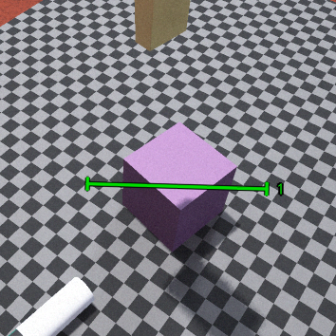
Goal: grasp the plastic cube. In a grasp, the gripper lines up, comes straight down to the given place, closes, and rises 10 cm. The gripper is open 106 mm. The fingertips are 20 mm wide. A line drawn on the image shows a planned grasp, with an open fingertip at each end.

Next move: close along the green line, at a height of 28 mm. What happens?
It's held firmly, and lifts cleanly.
